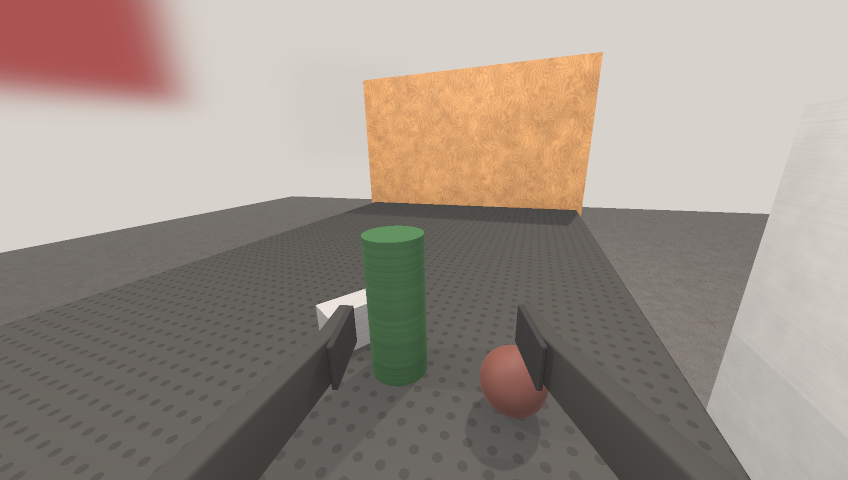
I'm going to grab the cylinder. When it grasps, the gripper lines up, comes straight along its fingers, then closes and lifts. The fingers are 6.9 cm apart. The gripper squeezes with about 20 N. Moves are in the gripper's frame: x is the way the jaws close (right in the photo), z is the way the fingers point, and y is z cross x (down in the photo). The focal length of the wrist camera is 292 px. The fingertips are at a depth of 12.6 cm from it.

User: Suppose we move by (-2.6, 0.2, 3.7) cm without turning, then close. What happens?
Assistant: It slips out as the fingers close.

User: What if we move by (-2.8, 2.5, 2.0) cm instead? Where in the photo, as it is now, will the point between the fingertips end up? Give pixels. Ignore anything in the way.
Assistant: (381, 343)

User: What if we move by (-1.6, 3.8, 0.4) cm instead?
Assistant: (402, 386)

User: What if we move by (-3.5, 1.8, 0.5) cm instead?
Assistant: (360, 351)

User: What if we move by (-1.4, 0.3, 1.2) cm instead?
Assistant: (405, 314)

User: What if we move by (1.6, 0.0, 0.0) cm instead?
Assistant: (473, 323)

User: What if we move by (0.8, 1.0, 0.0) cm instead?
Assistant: (453, 343)

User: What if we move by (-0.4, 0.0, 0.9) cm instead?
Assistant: (426, 312)

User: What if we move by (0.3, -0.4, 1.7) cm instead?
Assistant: (441, 296)
